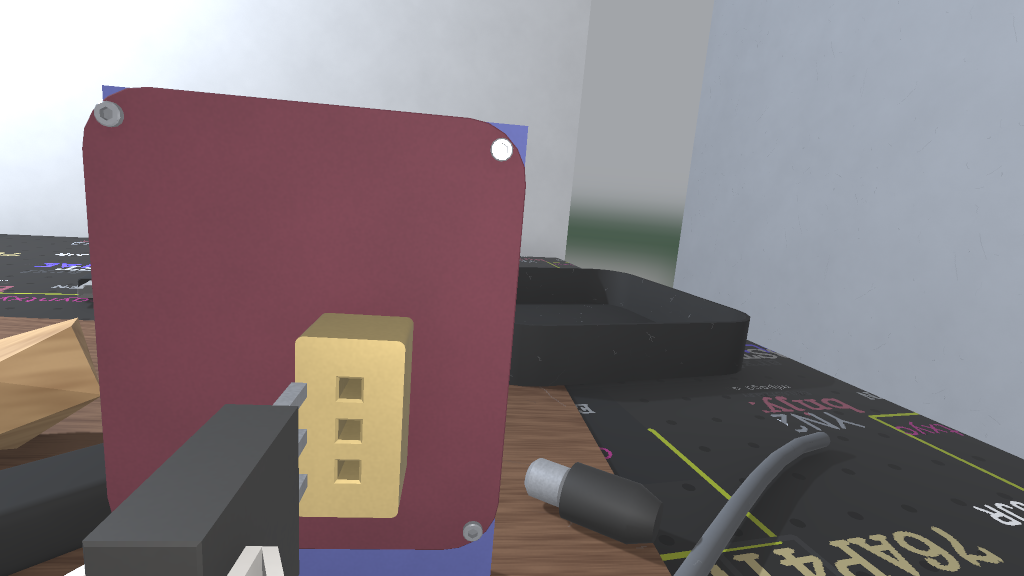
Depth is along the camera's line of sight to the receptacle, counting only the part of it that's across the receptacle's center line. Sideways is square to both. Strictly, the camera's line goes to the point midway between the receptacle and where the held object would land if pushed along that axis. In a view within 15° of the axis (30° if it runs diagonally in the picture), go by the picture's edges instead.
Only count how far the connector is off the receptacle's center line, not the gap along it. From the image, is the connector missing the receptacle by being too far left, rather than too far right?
Yes
